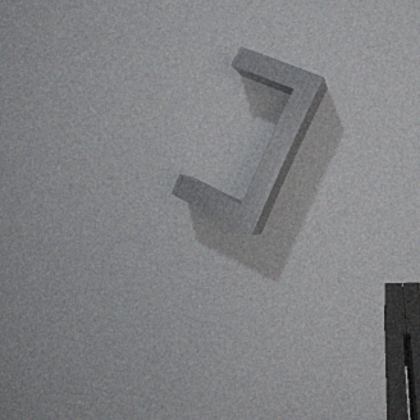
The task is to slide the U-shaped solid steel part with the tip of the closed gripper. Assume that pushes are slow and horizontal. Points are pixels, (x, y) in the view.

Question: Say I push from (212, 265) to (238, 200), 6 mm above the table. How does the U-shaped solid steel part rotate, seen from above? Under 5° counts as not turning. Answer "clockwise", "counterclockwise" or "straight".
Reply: straight

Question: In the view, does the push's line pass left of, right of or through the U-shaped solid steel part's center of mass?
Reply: Through it

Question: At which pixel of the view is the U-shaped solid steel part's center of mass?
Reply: (260, 144)
